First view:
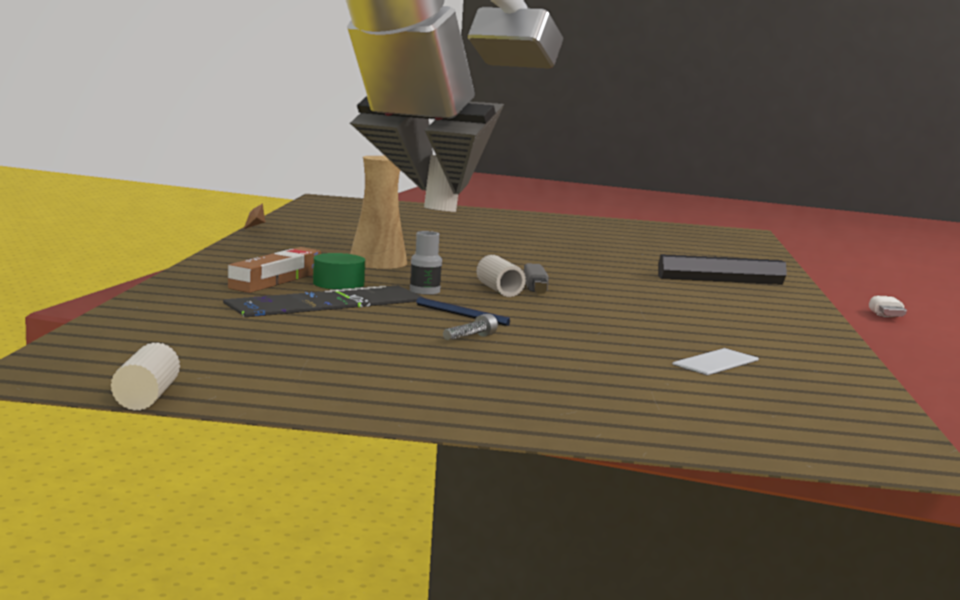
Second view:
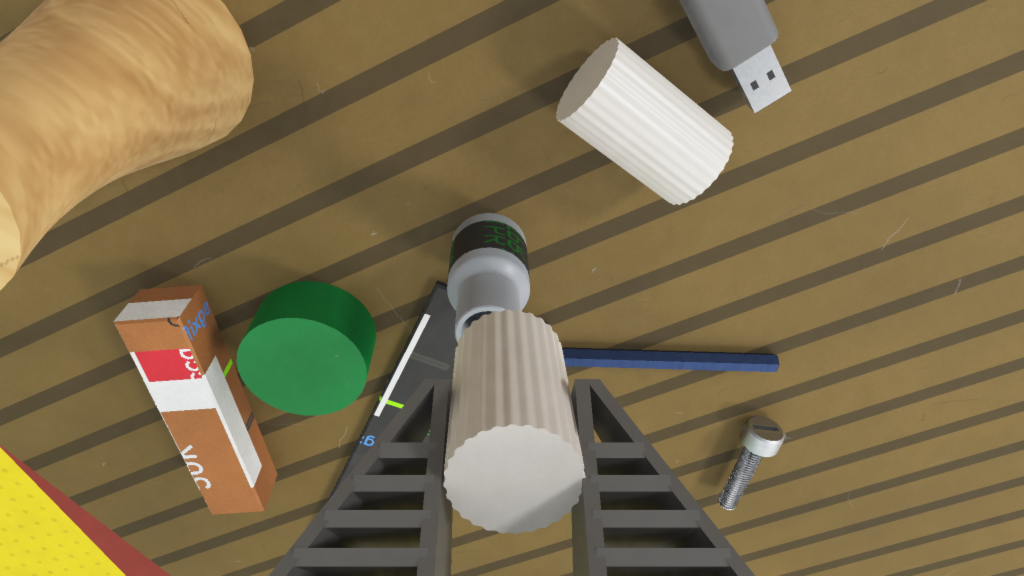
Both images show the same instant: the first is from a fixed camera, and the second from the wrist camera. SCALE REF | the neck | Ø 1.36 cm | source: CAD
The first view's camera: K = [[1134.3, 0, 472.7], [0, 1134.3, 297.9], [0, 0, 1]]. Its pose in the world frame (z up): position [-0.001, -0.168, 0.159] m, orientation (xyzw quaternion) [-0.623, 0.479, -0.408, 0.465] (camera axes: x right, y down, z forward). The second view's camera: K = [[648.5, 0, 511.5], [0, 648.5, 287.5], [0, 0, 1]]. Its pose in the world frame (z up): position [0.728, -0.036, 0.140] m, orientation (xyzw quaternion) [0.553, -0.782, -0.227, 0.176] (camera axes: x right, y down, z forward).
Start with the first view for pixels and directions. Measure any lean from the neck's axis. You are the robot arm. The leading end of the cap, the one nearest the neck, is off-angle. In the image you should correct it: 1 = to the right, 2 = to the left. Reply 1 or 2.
1

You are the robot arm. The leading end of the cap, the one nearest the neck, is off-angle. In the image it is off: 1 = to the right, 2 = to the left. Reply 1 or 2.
2

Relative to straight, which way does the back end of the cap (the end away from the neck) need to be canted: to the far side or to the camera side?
Camera side

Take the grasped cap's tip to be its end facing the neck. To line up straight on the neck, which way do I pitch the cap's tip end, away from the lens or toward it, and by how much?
Away from the lens, 6.1°

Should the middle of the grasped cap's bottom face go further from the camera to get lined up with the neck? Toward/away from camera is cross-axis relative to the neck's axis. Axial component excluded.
No

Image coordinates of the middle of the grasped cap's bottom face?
(440, 209)

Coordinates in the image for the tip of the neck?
(428, 233)

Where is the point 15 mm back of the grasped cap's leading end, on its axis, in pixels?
(443, 184)

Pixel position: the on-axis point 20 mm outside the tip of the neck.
(429, 200)

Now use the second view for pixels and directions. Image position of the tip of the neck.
(488, 333)

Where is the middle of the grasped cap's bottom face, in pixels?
(508, 356)

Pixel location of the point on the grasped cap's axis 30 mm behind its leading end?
(514, 472)

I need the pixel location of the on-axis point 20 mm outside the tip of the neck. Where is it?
(487, 402)

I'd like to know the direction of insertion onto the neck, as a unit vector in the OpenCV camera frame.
[-0.02, -0.55, 0.83]

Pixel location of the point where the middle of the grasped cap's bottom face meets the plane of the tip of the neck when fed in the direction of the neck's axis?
(507, 310)

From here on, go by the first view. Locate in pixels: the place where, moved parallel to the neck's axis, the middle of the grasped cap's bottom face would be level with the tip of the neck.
(438, 232)

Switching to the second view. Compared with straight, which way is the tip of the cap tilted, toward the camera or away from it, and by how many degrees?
Away from the camera, 7.4°

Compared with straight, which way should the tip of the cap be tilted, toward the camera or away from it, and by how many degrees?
Toward the camera, 7.4°
